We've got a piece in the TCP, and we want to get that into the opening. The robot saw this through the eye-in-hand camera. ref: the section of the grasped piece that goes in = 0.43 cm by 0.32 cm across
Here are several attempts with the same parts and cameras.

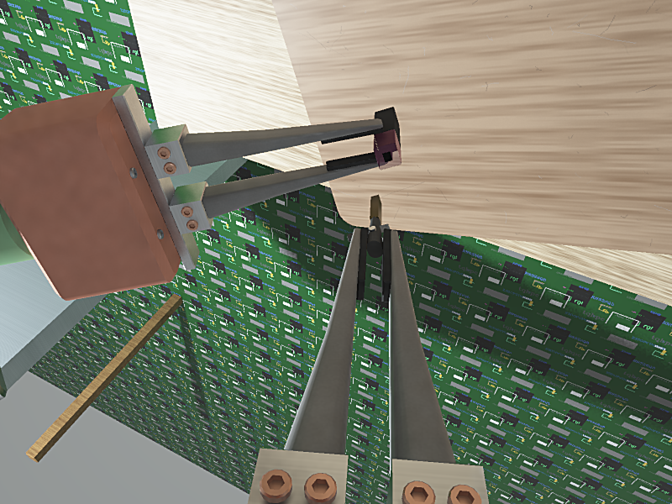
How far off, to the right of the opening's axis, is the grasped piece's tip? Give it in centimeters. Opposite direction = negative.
-0.47

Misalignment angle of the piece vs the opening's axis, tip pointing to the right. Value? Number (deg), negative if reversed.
0

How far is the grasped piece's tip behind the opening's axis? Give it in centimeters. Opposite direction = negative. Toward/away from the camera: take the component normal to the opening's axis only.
-0.70

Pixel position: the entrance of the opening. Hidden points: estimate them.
(387, 156)

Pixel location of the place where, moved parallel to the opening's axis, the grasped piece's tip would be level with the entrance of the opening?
(377, 143)

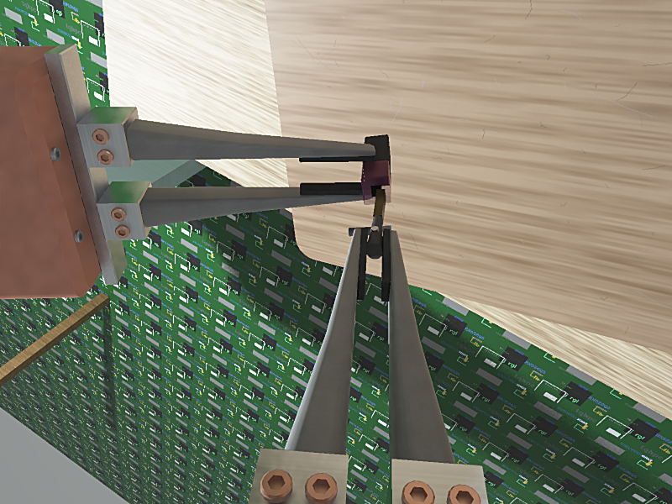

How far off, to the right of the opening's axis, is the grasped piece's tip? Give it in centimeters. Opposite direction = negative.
0.21

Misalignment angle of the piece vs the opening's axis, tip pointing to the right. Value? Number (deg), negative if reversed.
3

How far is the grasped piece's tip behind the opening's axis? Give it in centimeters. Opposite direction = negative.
-0.02

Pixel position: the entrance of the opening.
(376, 191)

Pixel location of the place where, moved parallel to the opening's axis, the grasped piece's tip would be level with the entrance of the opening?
(381, 190)

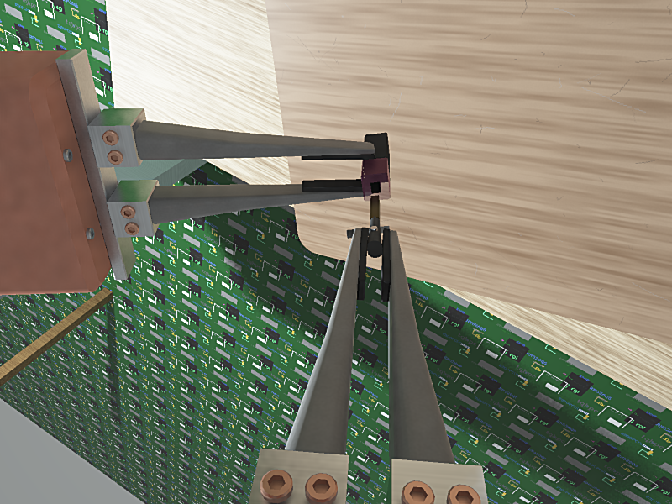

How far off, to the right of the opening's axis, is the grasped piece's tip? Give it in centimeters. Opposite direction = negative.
0.01

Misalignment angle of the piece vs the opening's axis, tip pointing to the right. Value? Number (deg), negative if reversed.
-1

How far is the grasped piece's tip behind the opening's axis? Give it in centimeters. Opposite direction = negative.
0.00

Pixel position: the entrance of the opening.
(375, 187)

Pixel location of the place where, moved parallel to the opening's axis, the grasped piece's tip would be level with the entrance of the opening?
(375, 187)
